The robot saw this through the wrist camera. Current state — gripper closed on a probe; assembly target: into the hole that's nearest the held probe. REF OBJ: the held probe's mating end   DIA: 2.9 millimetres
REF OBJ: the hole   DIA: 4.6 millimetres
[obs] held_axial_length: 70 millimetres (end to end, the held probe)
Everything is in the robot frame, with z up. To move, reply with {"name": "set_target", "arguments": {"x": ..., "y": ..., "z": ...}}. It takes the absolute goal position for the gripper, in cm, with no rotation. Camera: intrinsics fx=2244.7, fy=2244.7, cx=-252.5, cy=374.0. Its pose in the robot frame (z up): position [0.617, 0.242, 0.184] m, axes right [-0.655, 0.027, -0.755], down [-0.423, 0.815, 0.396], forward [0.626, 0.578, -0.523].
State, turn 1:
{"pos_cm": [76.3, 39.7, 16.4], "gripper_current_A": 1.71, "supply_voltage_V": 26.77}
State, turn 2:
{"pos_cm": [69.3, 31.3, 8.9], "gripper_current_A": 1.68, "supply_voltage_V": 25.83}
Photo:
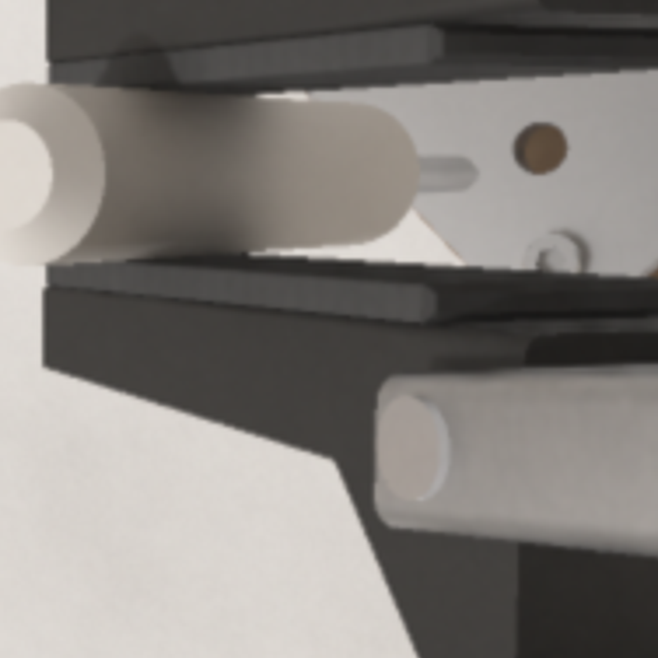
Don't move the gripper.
{"name": "set_target", "arguments": {"x": 69.3, "y": 31.3, "z": 8.9}}
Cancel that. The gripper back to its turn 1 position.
{"name": "set_target", "arguments": {"x": 76.3, "y": 39.7, "z": 16.4}}
